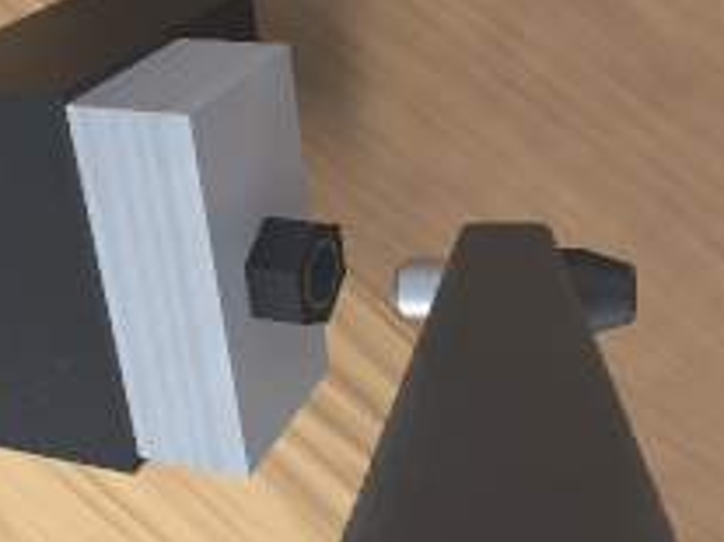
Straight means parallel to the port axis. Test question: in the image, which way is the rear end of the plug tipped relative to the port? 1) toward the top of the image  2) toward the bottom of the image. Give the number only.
1
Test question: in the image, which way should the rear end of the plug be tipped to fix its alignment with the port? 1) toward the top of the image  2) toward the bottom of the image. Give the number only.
2
